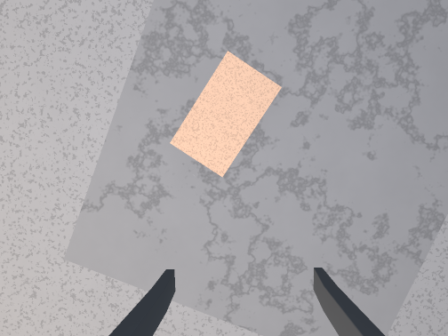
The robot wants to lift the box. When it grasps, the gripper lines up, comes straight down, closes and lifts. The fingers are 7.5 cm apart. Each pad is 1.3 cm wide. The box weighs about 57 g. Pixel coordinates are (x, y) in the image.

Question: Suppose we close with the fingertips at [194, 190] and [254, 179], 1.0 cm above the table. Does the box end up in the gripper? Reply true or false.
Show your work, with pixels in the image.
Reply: Way in: clear.
Between the pads: nothing. They close 0.6 cm to the side of it.
Answer: false
